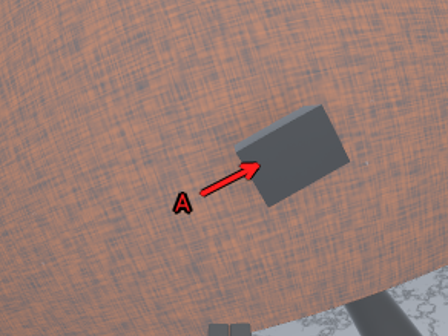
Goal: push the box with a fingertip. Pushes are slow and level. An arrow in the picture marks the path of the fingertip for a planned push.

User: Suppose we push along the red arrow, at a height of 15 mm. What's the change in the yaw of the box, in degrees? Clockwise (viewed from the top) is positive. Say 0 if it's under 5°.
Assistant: 0
